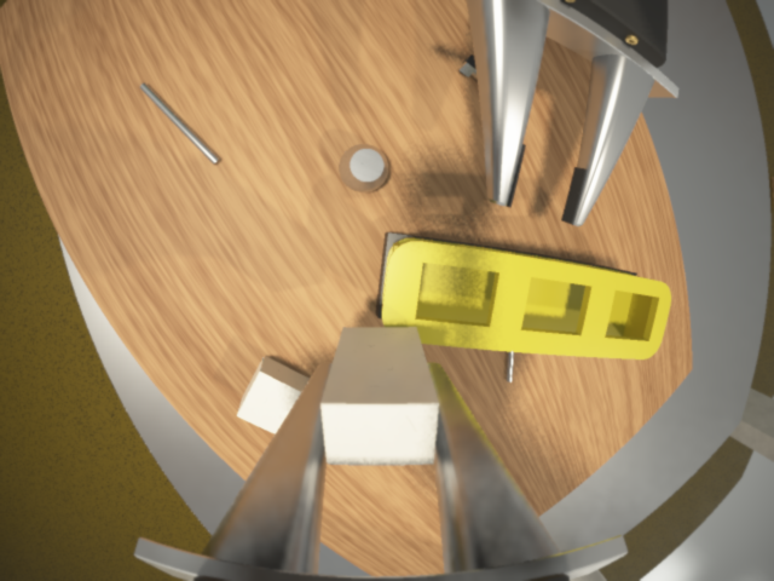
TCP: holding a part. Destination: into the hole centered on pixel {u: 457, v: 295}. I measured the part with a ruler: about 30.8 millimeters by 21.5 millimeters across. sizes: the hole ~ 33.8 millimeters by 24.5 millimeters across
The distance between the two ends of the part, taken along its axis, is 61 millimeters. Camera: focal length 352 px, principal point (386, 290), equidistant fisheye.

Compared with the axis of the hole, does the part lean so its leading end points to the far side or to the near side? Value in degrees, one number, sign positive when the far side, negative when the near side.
-2.8
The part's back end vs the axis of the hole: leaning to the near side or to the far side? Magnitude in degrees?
far side, 2.8°
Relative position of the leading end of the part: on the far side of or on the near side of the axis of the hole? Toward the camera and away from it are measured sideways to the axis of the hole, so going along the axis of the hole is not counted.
far side
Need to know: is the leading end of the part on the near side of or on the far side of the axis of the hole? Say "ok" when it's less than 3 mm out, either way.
far side
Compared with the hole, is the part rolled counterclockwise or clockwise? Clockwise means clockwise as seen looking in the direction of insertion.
counterclockwise
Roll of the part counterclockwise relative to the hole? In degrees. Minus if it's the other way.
6.7
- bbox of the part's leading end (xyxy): [343, 326, 416, 372]
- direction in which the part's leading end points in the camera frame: [-0.02, -0.23, 0.97]
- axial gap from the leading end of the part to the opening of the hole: 2.7 mm
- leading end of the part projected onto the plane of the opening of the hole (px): (379, 348)
